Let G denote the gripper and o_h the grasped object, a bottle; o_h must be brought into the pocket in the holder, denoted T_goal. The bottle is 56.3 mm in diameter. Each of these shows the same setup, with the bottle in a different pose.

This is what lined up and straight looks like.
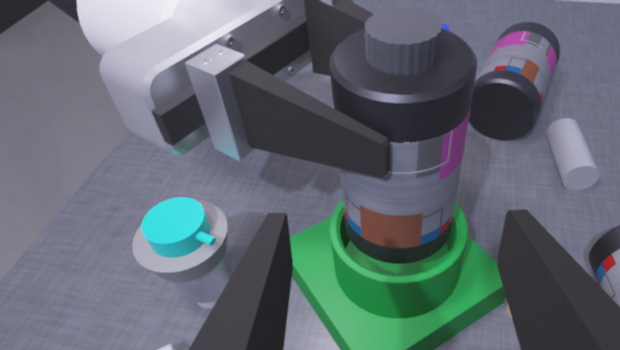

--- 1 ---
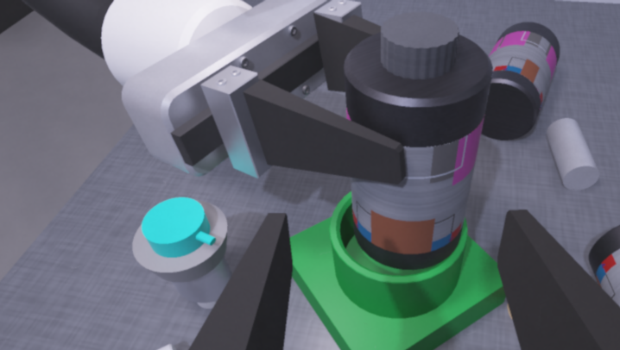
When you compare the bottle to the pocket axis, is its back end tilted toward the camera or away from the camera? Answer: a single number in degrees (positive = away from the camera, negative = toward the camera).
1
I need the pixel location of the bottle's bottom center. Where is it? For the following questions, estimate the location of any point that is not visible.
(407, 228)

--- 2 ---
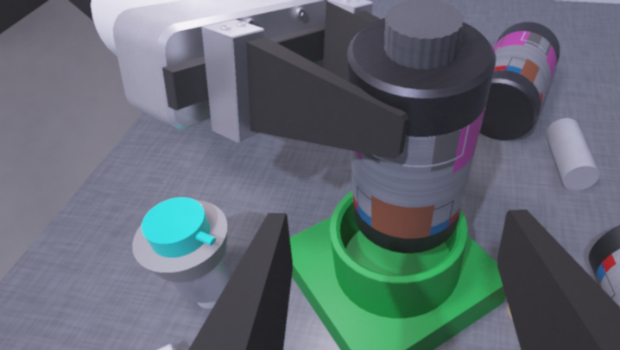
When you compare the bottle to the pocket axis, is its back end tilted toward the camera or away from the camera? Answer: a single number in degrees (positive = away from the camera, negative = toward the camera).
-2
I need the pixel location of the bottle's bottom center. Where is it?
(405, 212)

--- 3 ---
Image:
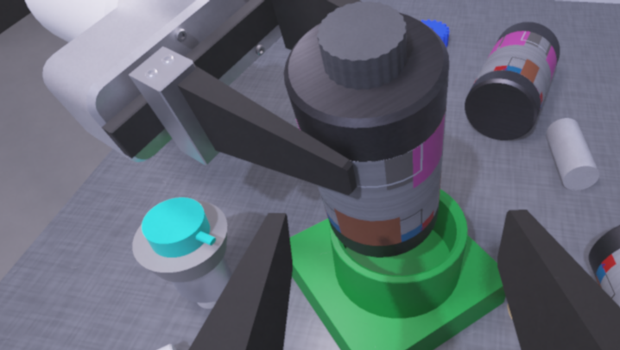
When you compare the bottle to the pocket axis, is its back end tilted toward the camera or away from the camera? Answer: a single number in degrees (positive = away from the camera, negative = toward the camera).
-11
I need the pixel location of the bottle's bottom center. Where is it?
(382, 209)

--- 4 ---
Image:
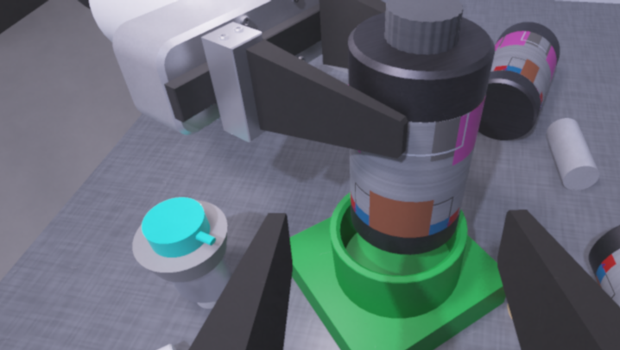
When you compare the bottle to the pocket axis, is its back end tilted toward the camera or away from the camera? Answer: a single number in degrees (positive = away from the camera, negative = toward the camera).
3
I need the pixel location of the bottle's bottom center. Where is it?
(403, 216)
